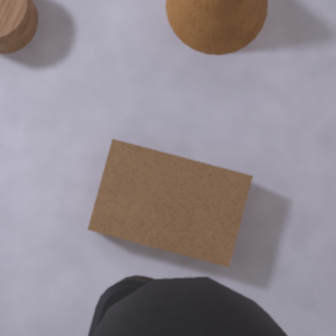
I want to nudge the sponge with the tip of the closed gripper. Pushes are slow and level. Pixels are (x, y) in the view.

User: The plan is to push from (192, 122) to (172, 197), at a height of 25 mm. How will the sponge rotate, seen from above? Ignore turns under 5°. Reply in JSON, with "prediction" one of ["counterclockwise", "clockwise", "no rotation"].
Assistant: {"prediction": "no rotation"}
